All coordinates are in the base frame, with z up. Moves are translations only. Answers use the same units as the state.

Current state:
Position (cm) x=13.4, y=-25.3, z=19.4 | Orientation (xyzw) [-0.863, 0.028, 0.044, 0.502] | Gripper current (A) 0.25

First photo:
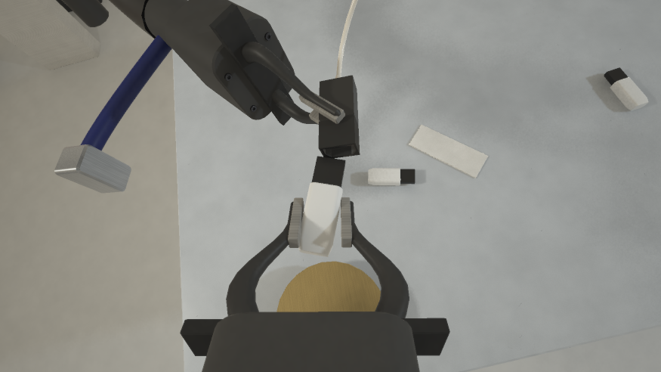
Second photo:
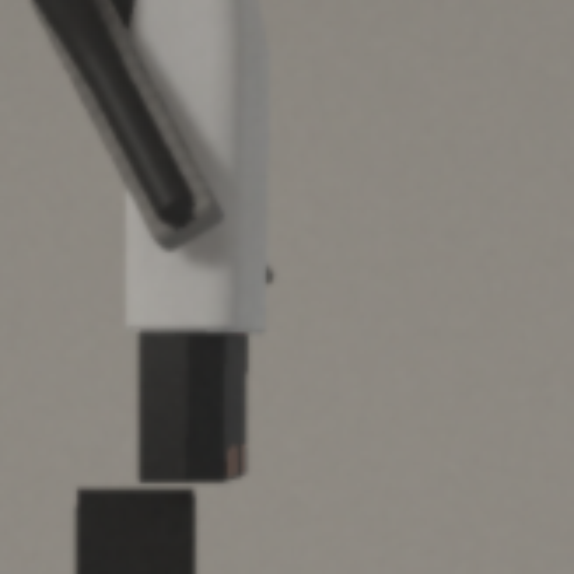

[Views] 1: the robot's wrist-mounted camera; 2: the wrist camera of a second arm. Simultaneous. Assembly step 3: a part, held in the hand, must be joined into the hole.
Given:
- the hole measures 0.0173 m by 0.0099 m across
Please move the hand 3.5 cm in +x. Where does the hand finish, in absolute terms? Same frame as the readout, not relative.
x=16.9, y=-25.3, z=19.4
